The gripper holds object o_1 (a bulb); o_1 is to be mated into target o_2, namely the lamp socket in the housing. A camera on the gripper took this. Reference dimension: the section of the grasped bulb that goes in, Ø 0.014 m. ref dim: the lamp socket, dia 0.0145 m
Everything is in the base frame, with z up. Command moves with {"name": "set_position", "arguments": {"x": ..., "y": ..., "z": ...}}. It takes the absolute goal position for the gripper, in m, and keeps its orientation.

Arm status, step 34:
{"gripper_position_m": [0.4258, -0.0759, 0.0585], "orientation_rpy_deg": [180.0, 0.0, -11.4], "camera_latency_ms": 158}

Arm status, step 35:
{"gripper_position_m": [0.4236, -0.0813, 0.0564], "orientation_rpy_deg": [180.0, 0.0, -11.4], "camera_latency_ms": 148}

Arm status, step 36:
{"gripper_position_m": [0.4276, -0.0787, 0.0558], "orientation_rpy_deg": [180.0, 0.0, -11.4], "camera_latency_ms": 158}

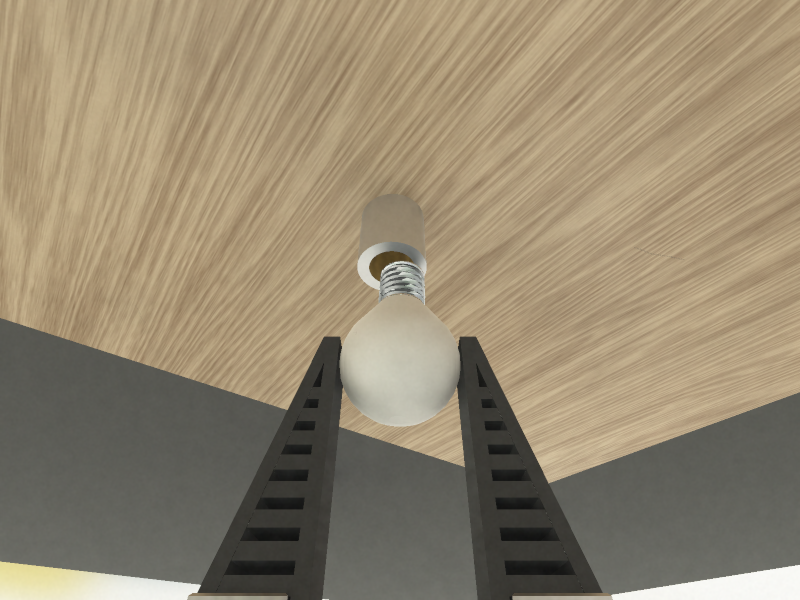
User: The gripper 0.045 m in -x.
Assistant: {"name": "set_position", "arguments": {"x": 0.3826, "y": -0.0787, "z": 0.0558}}
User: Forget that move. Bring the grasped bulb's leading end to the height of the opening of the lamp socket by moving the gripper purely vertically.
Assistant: {"name": "set_position", "arguments": {"x": 0.4276, "y": -0.0787, "z": 0.0525}}
